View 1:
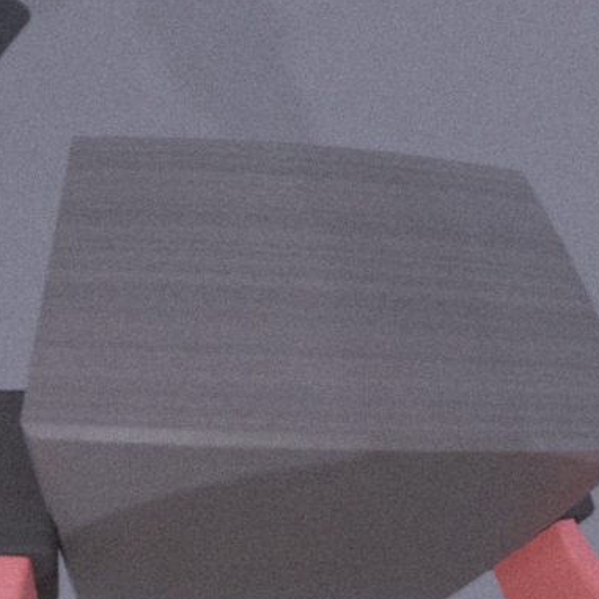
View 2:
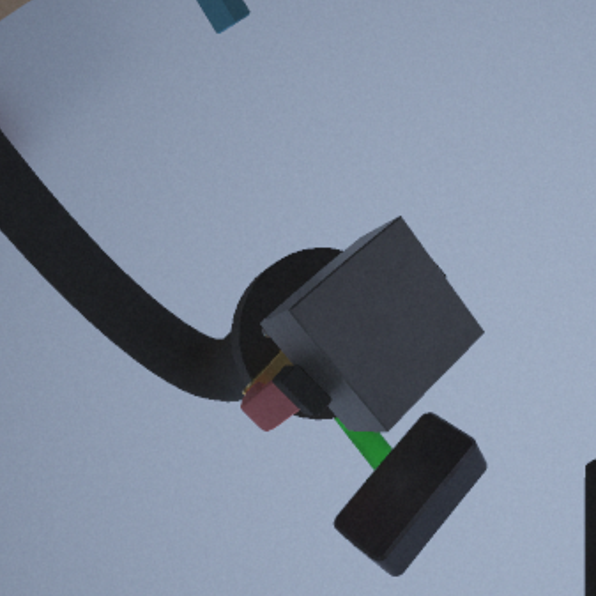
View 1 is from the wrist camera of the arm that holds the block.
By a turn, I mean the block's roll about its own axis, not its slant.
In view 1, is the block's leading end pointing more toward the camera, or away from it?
Away

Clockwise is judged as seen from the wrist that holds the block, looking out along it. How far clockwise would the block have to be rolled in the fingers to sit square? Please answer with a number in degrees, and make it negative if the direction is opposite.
+5

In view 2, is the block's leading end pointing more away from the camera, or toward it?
Toward

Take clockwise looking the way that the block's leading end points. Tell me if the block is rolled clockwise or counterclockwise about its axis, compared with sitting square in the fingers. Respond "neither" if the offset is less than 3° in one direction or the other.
Counterclockwise

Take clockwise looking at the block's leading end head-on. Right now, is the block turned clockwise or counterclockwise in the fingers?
Clockwise
